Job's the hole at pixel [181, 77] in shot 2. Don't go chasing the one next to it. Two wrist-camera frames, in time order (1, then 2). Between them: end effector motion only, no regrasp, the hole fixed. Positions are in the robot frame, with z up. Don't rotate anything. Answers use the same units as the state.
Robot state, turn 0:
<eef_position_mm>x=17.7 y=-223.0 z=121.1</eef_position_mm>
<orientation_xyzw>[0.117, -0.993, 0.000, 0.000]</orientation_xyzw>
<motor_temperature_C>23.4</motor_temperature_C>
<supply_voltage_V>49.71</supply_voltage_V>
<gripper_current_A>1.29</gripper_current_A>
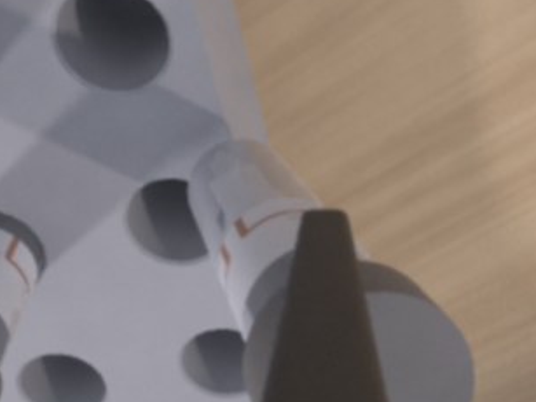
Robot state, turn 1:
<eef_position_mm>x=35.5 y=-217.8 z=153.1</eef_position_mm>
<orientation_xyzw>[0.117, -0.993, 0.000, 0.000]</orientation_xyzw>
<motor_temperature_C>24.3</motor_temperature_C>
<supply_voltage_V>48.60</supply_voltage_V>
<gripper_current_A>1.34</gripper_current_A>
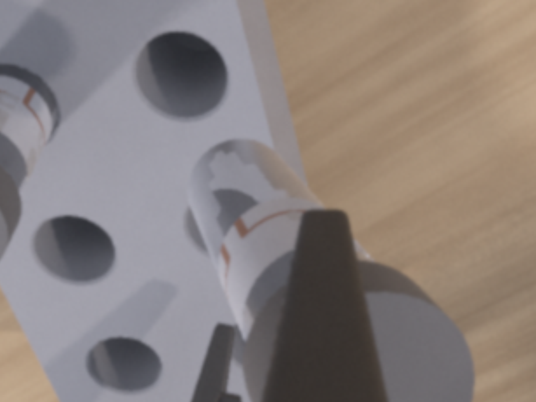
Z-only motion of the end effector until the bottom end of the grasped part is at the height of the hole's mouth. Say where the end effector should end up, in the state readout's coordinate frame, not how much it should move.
x=35.5 y=-217.8 z=110.9

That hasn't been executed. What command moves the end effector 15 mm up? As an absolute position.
x=35.5 y=-217.8 z=168.1

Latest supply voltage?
48.60 V

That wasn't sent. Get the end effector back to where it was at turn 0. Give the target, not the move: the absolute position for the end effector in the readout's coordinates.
x=17.7 y=-223.0 z=121.1
